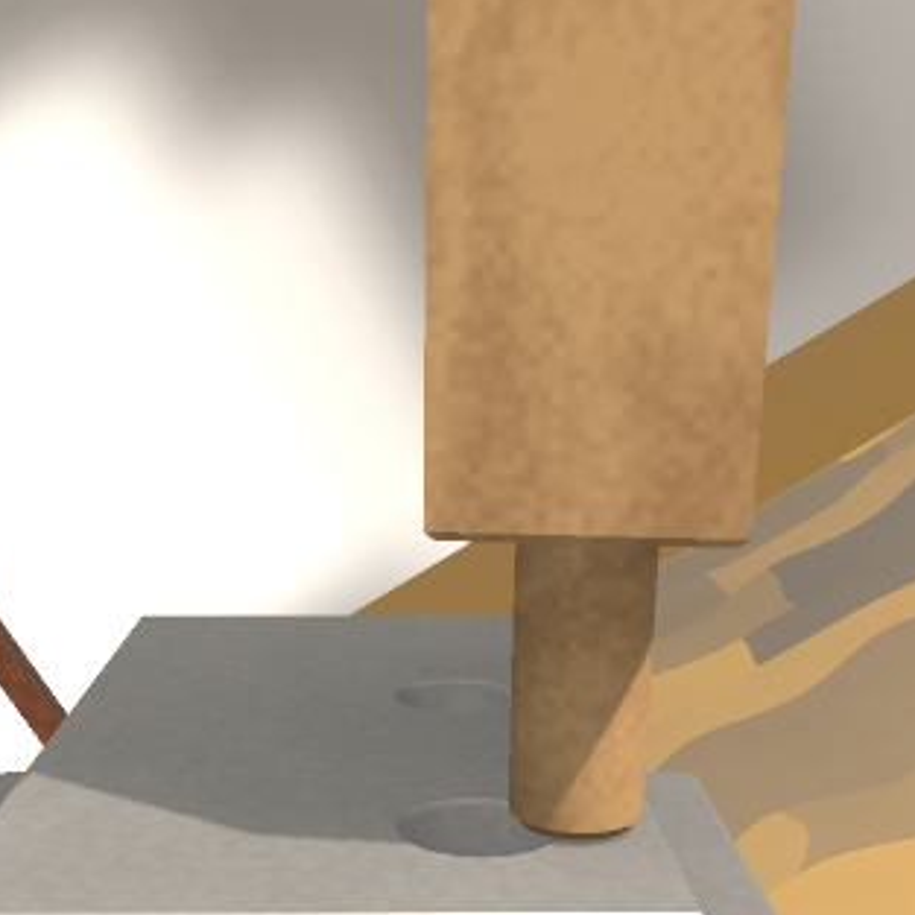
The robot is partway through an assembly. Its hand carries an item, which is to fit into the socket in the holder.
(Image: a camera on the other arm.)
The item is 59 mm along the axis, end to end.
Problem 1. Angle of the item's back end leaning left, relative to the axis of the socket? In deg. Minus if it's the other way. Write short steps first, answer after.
Tip at (580, 748)
30 mm back along its center line: (608, 138)
If it were straight, that would be at (608, 138)
The difference has a component of 0.0 px left
At about 21.53 px/mm, that's 0.0 / 21.53 = 0.0 mm
Its back end leans asin(0.0 / 30) = 0° that way
Answer: 0
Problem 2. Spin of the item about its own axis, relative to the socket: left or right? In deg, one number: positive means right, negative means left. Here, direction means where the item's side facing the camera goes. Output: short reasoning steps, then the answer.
Across its tip, its midline runs from (525, 745) to (636, 750)
Matched to the socket, that would run from (525, 748) to (635, 748)
So it's rolled about 9° left
Answer: -9
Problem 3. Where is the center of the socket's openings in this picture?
(465, 751)
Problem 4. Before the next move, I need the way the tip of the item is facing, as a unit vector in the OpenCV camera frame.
[0.00, 0.95, 0.32]
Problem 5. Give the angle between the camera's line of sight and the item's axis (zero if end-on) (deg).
72 degrees
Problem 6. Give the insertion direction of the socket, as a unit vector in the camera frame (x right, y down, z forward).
[0.00, 0.95, 0.32]
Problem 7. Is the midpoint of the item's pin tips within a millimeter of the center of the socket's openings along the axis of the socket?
yes
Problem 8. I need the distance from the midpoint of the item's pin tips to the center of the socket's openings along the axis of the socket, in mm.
0.1 mm
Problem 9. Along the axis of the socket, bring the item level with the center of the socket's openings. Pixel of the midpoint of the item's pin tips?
(580, 750)
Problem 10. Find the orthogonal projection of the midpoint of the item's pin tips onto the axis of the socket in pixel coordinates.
(465, 748)
